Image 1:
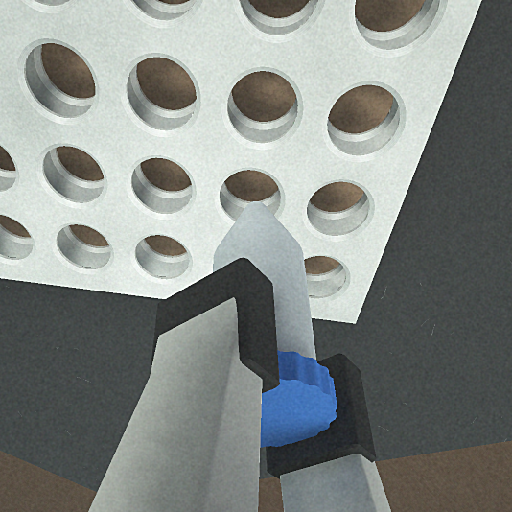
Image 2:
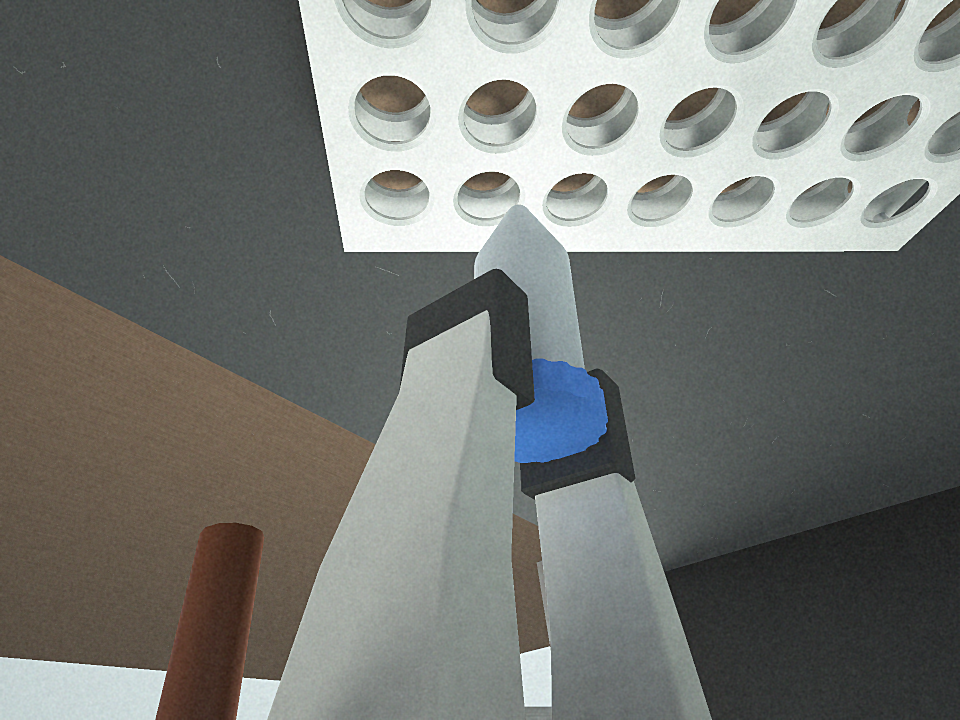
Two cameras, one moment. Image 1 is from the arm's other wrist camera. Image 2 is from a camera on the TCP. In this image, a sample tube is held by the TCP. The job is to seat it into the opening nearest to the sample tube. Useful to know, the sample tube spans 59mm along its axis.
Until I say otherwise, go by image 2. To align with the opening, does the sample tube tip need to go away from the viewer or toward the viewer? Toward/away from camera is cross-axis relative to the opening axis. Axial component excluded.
Away
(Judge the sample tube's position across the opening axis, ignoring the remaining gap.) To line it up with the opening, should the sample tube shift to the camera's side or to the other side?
the other side
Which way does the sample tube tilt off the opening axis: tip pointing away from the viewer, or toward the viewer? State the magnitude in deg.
Away, 6.8 degrees
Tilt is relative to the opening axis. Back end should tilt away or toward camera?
away
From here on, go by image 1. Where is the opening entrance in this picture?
(262,110)
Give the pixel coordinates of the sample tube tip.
(255,209)
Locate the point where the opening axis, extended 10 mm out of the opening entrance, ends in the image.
(260,125)
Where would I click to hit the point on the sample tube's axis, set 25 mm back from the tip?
(259,281)
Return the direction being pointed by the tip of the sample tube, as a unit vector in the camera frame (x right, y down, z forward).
[0.00, -0.80, 0.60]
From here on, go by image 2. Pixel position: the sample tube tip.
(518,213)
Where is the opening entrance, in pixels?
(500,117)
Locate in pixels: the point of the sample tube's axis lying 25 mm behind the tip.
(522,289)
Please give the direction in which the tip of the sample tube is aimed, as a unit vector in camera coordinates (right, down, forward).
[0.00, -0.80, 0.60]
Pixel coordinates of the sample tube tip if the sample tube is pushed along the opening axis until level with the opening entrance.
(498,99)
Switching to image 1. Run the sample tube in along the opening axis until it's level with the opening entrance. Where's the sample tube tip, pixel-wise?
(263,129)
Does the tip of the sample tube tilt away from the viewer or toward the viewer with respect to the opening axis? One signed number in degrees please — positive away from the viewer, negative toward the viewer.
-5.8
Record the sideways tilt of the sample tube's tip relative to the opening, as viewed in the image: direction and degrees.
Left, 5.2°
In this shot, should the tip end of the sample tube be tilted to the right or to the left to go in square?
It should be tilted to the right.
